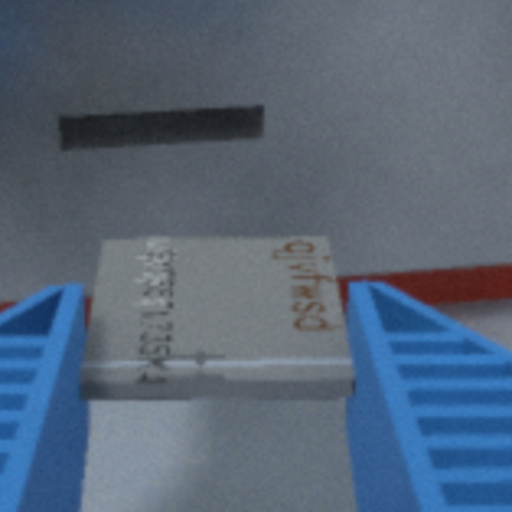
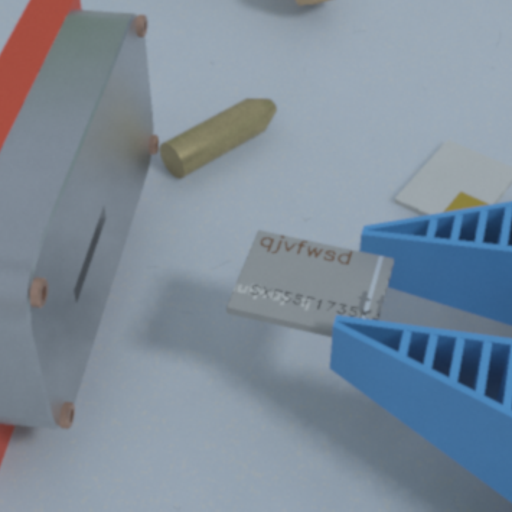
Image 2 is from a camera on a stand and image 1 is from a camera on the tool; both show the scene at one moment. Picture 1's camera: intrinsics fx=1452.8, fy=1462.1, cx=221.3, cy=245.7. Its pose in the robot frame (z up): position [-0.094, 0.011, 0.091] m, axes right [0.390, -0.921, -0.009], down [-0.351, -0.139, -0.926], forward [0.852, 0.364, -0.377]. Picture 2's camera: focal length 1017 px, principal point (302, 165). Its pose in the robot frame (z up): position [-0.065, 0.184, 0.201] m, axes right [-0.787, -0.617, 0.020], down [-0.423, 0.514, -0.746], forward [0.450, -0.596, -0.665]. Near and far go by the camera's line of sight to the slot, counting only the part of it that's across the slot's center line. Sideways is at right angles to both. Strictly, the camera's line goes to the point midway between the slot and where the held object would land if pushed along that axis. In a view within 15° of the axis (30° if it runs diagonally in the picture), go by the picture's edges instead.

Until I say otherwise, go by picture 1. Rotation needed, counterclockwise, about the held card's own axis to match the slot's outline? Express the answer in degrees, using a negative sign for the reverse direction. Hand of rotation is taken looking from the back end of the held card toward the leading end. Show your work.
Across its leading end, its midline runs from (103, 247) to (327, 245)
Matched to the slot, that would run from (103, 247) to (327, 245)
So it's rolled about 0°
Answer: 0

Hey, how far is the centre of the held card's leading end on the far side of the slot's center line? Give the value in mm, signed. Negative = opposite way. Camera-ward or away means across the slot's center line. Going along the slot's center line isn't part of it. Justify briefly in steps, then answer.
Picture 1: leading end at (215, 246), slot at (162, 127)
Picture 2: leading end at (242, 270), slot at (90, 252)
Let g be the gap along the axis, d the offset away from picture 1's camera, and s the offset to the right in picture 1
s ≈ 0.2 mm
In picture 1 it looks 13.8 mm out along the axis: 0.32 g + 0.95 d = 13.8
In picture 2 it looks 33.5 mm out along the axis: 0.97 g + 0.24 d + 0.09 s = 33.5
Solving: g = 33.7 mm, d = 3.2 mm
Answer: +3.2

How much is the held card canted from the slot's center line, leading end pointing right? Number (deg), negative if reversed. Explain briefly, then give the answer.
Leading end at (215, 246)
30 mm back along its center line: (217, 378)
If it were straight, that would be at (270, 372)
The difference has a component of 51.6 px left
At about 11.32 px/mm, that's 51.6 / 11.32 = 4.6 mm
Its back end leans asin(4.6 / 30) = 9° that way, so its leading end points right
Answer: +9
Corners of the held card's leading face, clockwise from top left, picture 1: (103, 238), (327, 236), (327, 254), (104, 256)
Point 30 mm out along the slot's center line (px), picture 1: (198, 210)
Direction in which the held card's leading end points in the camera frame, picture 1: [-0.01, -0.39, 0.92]
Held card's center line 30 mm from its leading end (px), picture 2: (374, 299)
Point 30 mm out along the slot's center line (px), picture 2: (224, 264)
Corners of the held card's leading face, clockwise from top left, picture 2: (258, 229), (258, 236), (226, 313), (226, 307)
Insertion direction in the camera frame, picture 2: [-0.99, -0.08, 0.06]
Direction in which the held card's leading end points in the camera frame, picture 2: [-0.97, -0.19, 0.17]
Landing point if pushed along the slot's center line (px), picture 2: (93, 257)
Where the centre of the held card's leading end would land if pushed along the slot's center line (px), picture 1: (173, 148)

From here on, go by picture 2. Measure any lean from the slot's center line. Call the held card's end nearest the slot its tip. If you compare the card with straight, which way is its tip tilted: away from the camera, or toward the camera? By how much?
Away from the camera, 6 degrees

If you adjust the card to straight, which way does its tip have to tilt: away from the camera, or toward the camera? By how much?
Toward the camera, 6 degrees
